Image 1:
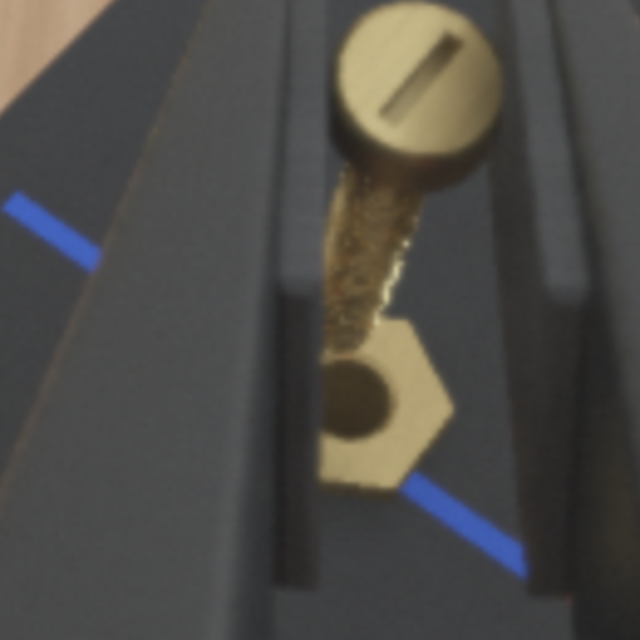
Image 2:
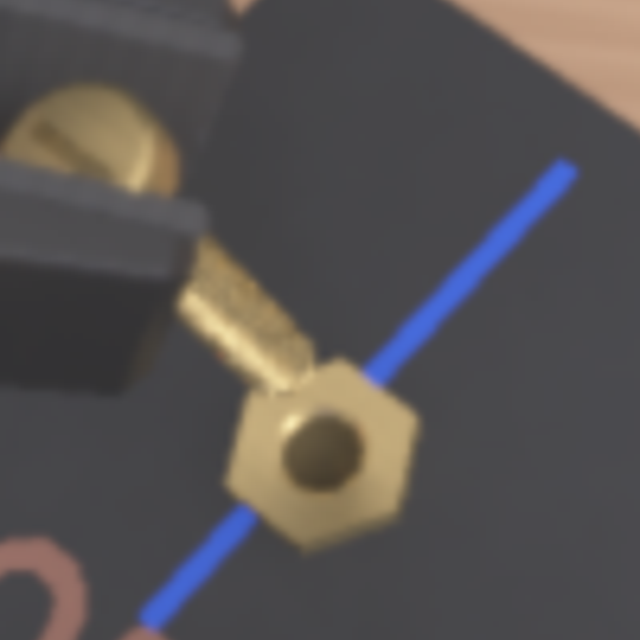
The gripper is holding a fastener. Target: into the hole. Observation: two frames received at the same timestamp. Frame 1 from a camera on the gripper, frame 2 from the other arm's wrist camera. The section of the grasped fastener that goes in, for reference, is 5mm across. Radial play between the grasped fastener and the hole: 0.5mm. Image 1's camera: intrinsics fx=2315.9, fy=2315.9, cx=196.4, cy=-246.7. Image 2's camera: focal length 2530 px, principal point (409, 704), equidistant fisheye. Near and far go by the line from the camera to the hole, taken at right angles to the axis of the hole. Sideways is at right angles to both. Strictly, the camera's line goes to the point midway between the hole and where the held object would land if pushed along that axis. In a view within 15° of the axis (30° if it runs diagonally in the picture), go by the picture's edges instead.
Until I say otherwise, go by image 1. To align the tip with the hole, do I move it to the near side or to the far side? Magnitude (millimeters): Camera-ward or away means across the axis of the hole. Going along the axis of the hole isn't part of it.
Far side, 1 mm

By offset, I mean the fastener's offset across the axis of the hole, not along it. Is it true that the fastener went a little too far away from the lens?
No

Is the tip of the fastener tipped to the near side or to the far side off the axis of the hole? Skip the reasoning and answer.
Far side

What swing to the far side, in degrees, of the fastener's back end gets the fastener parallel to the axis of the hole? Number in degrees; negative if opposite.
7.9

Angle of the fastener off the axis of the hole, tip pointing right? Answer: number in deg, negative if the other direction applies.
-4.9

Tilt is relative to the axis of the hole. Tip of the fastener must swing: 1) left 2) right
2

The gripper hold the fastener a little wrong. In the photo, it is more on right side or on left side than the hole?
Left side
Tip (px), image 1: (337, 318)
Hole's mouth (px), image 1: (348, 395)
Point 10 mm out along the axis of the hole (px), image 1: (357, 322)
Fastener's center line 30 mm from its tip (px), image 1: (408, 115)
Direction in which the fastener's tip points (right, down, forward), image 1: [-0.08, 0.56, 0.82]
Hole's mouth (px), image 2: (321, 451)
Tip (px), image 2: (281, 365)
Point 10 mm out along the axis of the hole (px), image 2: (295, 395)
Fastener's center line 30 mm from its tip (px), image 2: (103, 186)
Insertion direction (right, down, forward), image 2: [0.14, 0.28, 0.95]
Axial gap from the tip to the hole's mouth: 12 mm
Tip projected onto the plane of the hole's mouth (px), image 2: (312, 432)
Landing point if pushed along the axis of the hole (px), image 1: (327, 405)
